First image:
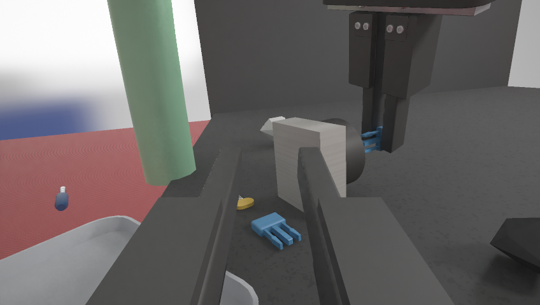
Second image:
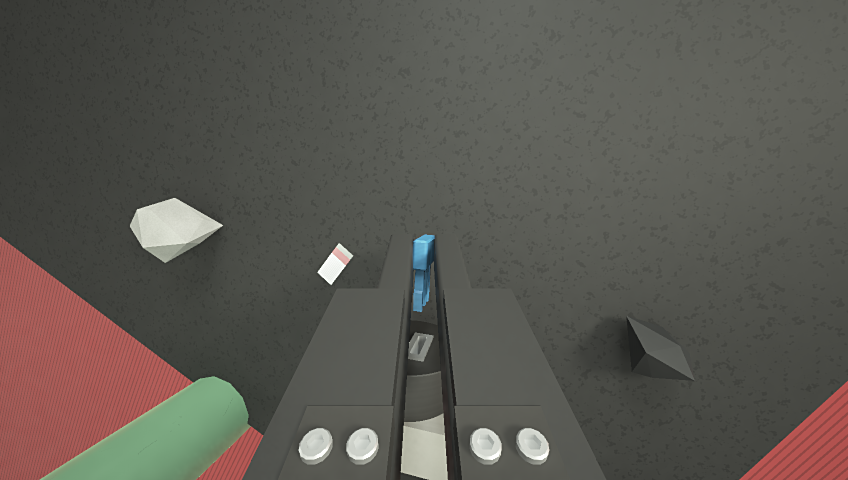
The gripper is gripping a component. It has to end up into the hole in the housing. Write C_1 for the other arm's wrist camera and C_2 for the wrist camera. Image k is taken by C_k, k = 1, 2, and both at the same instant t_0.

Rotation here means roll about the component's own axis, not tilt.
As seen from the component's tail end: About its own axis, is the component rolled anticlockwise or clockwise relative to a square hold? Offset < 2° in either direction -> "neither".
Clockwise
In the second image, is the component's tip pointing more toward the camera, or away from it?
Away
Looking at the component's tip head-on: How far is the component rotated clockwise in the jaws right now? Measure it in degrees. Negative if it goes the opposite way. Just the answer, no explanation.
-13
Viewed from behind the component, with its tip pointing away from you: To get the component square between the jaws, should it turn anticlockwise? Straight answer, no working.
Yes
